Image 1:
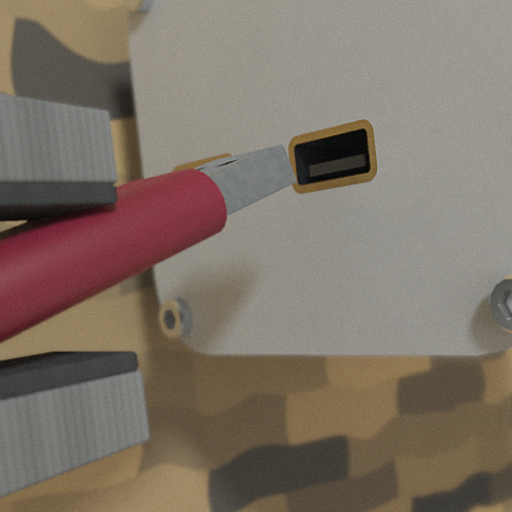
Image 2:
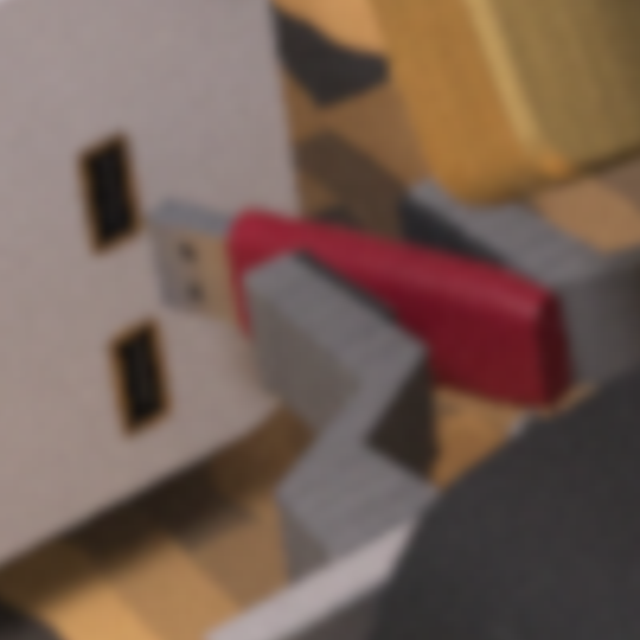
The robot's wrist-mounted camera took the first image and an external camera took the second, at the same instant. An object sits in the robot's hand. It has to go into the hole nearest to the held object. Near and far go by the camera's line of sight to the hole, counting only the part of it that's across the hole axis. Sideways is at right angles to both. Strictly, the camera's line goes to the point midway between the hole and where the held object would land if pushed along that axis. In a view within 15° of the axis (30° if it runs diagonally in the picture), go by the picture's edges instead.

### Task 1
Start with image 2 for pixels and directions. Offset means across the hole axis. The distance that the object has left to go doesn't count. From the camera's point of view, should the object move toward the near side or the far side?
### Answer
Toward the near side.

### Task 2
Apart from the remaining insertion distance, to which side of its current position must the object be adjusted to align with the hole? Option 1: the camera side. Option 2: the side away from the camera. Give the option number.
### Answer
1

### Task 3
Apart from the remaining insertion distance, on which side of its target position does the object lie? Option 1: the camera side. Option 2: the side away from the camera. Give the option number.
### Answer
2

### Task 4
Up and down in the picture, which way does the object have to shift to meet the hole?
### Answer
Up

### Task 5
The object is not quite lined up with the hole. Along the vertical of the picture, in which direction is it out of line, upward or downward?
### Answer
Downward

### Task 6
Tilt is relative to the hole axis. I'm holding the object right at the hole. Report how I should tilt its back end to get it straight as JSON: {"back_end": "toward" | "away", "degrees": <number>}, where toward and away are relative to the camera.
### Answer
{"back_end": "toward", "degrees": 10}

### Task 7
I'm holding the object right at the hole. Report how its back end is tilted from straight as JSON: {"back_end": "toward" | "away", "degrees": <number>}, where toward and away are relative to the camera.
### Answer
{"back_end": "away", "degrees": 10}

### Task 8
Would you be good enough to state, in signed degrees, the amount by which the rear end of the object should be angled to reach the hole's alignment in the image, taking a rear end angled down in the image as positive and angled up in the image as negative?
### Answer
+18°

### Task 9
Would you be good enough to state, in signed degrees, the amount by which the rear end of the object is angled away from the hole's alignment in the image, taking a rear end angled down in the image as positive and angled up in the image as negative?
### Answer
-18°

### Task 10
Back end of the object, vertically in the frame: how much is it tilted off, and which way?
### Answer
18°, up
